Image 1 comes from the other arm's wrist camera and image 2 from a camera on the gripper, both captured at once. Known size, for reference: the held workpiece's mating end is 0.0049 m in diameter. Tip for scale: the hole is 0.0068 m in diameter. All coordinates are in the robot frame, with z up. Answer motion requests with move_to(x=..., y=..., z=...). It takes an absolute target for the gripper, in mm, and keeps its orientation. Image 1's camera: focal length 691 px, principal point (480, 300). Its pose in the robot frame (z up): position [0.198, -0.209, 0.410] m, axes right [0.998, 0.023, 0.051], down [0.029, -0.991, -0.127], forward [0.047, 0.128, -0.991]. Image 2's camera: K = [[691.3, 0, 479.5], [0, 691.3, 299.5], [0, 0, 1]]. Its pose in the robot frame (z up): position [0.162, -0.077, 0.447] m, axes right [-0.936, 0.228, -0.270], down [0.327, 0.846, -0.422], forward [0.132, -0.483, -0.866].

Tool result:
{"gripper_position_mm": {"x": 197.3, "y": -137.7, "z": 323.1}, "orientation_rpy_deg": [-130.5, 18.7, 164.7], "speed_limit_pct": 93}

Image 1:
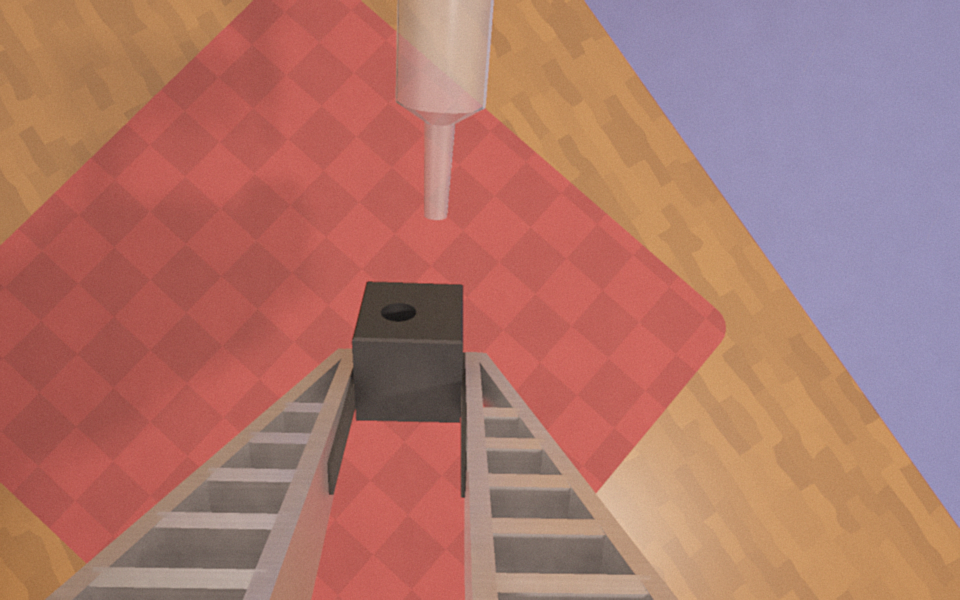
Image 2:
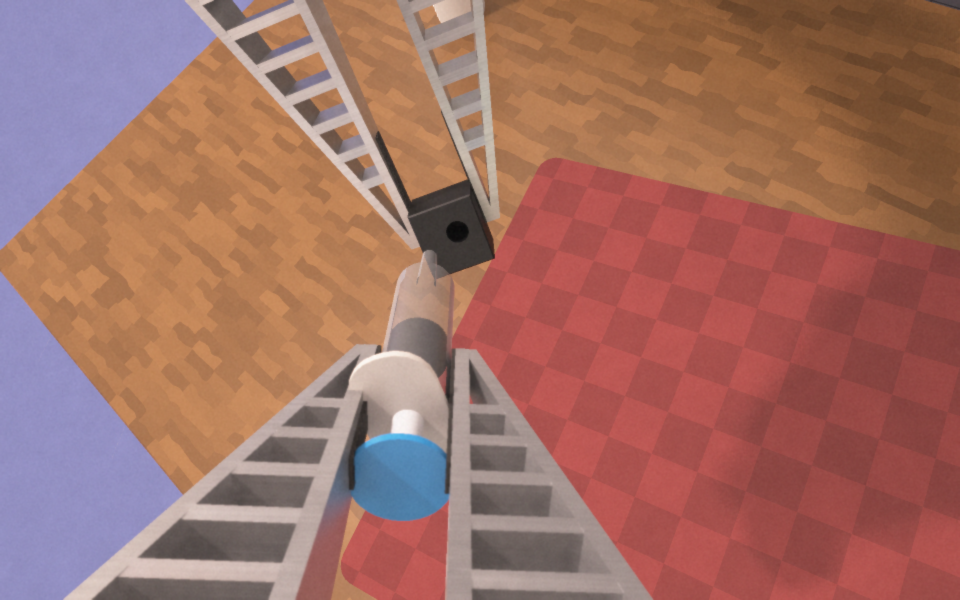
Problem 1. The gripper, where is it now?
{"x": 197.3, "y": -137.7, "z": 323.1}
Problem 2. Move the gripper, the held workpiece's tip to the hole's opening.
move_to(x=190.6, y=-152.8, z=308.0)
